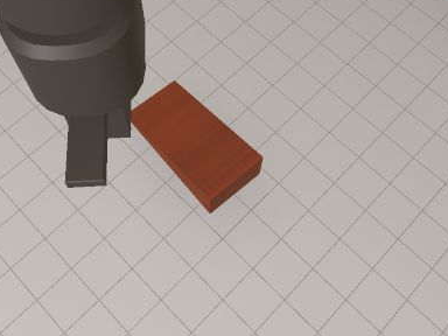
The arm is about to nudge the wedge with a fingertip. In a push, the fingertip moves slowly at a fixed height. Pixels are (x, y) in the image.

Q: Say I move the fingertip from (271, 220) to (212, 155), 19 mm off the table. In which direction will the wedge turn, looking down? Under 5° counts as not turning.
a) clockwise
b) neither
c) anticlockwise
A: b
